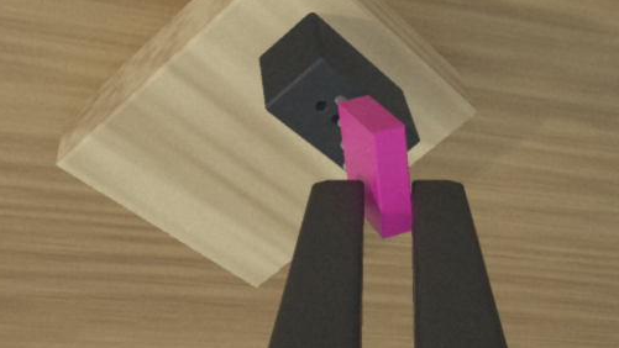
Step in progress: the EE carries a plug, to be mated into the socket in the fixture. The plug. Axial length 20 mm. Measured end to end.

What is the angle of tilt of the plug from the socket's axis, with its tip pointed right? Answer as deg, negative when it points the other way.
-14
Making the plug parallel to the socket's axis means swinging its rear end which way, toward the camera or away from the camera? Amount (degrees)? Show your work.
Tip at (343, 133)
10 mm back along its center line: (367, 157)
If it were straight, that would be at (354, 175)
The difference has a component of 12.4 px toward the camera
At about 5.62 px/mm, that's 12.4 / 5.62 = 2.2 mm
Its rear end leans asin(2.2 / 10) = 13° that way, so its tip points away from the camera
Final answer: Away, 13°
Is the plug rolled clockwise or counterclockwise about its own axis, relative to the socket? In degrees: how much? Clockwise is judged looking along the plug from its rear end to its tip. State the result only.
Clockwise, 40°
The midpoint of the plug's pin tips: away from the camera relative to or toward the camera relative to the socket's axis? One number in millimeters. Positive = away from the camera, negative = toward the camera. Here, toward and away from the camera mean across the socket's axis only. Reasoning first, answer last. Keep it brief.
Tip at (343, 133), socket at (345, 126)
Gap along the axis ≈ 2.7 mm
Pushed straight in, it lands at (341, 122)
Its miss has a component of 4.5 px toward the camera
Scale that way ≈ 5.37 px/mm
Offset = 4.5 / 5.37 = 0.8 mm
Final answer: -0.8
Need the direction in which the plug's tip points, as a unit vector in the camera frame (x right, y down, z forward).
[-0.37, -0.31, 0.88]
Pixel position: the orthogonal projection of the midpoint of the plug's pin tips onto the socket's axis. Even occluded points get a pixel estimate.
(348, 136)
